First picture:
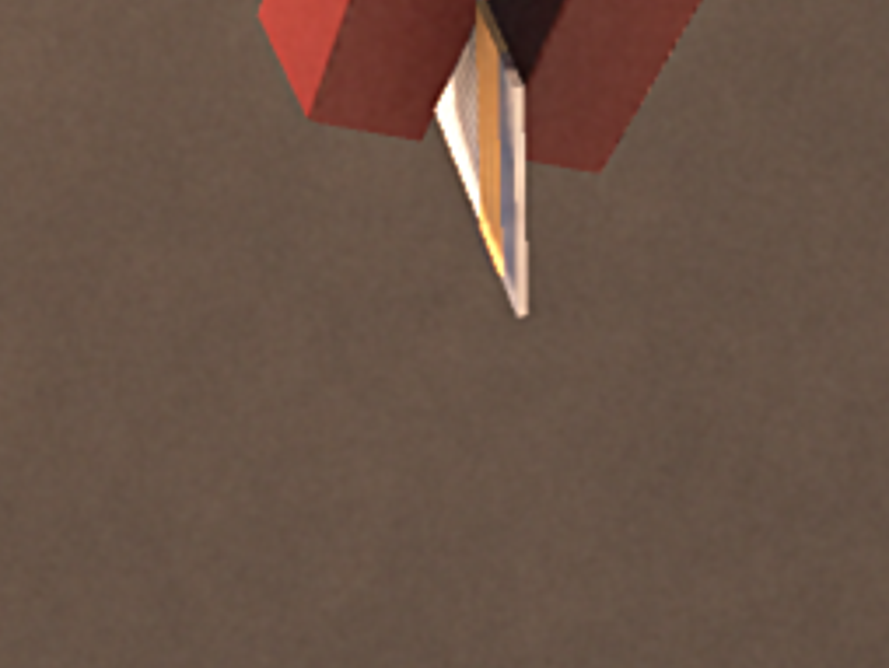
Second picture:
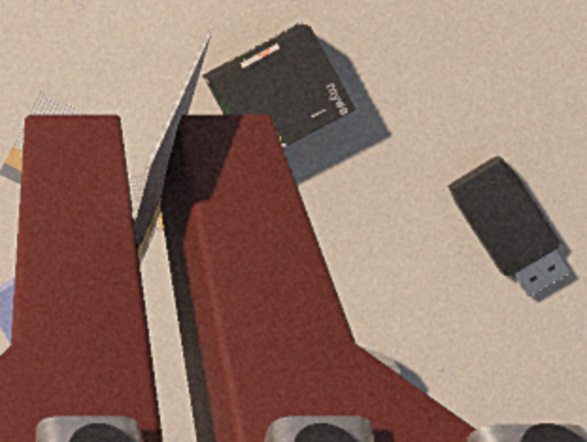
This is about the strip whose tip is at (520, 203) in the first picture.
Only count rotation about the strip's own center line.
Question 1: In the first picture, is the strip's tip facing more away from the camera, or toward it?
Toward

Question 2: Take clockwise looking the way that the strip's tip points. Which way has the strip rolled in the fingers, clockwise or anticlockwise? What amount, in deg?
Clockwise, 24°

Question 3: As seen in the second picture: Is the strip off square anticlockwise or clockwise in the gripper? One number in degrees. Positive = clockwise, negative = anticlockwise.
24

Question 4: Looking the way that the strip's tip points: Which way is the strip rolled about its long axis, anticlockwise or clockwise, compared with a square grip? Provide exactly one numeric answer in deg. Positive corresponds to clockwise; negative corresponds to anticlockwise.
24
